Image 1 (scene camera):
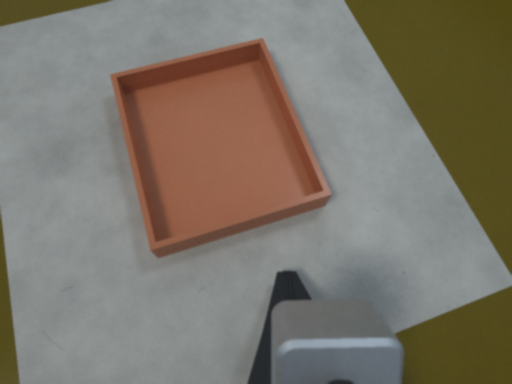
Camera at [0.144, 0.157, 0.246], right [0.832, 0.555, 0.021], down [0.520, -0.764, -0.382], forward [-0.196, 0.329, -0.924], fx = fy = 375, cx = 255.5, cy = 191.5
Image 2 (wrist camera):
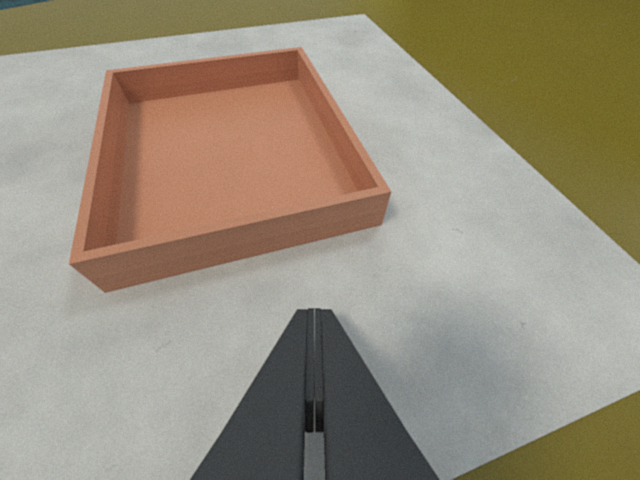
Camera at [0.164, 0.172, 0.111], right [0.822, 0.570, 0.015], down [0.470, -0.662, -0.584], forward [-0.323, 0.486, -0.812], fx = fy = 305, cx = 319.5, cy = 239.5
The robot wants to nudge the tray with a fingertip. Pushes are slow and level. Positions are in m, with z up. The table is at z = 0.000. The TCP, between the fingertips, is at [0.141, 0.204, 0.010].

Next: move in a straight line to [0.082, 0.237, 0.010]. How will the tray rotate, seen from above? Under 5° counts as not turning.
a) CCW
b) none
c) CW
b

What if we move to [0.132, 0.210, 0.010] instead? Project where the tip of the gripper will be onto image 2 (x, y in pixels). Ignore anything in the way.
[303, 293]
